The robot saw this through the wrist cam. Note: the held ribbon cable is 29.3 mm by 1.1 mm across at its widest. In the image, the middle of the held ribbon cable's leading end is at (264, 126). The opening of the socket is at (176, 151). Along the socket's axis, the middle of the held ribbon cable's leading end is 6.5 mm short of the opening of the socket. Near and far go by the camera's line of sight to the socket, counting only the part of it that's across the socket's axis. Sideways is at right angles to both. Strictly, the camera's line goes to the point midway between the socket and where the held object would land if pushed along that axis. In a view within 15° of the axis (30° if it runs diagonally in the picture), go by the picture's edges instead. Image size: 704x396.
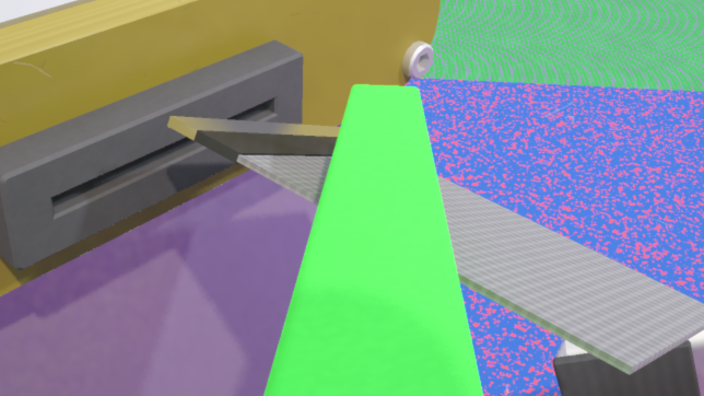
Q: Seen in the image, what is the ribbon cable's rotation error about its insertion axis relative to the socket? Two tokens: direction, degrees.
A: clockwise 26.1

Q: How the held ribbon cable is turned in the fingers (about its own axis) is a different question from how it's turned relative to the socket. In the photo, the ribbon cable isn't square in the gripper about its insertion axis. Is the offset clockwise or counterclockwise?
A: Clockwise

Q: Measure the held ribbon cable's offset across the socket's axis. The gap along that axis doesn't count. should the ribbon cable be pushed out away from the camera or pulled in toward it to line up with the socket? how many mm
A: pulled in toward the camera, 3 mm

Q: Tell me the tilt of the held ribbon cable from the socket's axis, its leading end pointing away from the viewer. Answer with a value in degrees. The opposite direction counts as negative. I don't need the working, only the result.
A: -1.2

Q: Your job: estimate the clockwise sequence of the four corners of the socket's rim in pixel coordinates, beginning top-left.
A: (53, 198), (276, 98), (276, 113), (55, 216)

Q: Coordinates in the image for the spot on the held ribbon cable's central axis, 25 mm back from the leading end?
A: (438, 214)

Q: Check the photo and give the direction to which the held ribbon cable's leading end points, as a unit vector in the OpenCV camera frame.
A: [-0.80, -0.36, 0.47]

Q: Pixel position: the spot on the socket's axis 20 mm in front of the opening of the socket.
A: (297, 230)

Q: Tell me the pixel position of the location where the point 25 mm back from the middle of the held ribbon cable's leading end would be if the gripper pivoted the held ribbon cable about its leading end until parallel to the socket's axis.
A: (431, 223)

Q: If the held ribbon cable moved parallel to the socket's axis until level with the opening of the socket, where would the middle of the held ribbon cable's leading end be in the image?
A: (227, 105)

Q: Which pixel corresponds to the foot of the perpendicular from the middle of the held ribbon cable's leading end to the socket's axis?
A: (212, 175)
